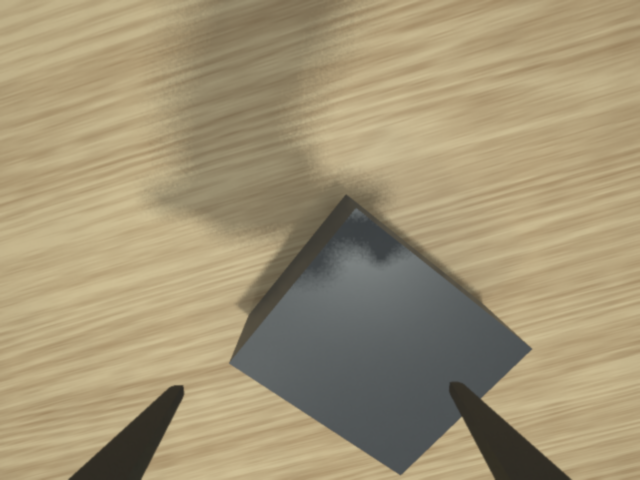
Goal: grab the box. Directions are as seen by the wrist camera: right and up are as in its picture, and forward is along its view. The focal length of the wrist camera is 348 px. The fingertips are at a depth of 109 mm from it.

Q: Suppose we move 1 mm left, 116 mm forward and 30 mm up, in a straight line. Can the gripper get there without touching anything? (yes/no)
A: no

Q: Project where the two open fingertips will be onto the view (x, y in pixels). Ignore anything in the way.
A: (251, 266) and (380, 265)
